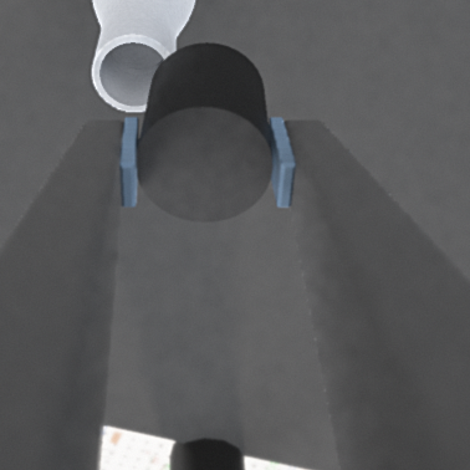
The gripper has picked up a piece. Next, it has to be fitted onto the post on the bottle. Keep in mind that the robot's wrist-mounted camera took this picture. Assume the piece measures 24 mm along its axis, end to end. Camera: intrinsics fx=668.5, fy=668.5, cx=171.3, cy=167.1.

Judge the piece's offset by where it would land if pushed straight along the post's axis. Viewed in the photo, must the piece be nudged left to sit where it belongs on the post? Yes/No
Yes
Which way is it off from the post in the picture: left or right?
Right
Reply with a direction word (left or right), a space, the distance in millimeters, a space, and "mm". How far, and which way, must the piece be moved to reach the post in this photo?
left 13.1 mm
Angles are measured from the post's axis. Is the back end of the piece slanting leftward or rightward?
It slants leftward.
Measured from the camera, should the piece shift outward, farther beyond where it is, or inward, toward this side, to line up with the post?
Inward
